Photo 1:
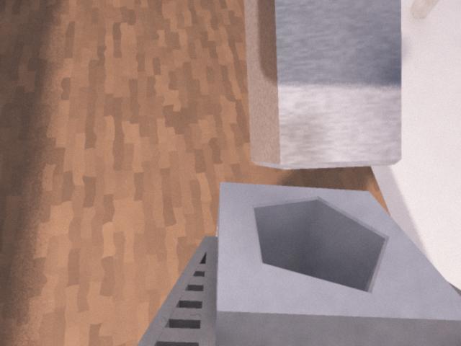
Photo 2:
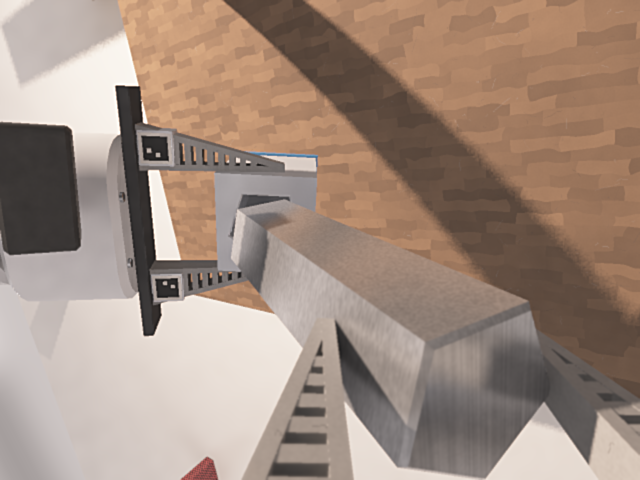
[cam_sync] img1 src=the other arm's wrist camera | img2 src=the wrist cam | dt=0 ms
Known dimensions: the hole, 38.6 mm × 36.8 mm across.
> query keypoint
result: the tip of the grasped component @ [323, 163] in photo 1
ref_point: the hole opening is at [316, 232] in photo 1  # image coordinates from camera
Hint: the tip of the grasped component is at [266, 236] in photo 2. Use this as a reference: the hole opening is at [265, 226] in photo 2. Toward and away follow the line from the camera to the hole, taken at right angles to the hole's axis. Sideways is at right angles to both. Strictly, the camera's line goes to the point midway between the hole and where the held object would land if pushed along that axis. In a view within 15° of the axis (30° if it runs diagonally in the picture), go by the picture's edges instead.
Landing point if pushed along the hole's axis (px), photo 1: [307, 227]
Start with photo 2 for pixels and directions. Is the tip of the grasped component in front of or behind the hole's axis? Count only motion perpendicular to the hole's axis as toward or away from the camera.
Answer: In front
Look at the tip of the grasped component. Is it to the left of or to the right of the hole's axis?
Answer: Right
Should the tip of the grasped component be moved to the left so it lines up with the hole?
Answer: Yes
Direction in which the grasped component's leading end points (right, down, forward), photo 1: [0.05, 1.00, 0.08]
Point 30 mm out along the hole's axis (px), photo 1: [343, 130]
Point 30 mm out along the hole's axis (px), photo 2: [258, 246]
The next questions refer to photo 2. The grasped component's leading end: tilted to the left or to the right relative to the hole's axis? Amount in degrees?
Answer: 19 degrees left
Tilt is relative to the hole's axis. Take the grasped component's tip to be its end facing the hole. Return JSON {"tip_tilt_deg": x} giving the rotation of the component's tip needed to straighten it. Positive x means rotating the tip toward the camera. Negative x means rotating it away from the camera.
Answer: {"tip_tilt_deg": 13}
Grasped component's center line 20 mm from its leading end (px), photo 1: [322, 83]
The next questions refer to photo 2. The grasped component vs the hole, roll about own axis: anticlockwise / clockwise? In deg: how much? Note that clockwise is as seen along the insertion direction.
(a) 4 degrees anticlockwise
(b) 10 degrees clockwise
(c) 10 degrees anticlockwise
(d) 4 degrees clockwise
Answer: c
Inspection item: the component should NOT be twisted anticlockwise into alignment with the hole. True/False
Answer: True
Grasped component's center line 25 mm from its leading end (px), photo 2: [283, 248]
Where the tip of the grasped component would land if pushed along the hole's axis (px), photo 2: [270, 223]
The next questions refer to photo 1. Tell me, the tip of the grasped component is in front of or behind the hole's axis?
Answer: Behind
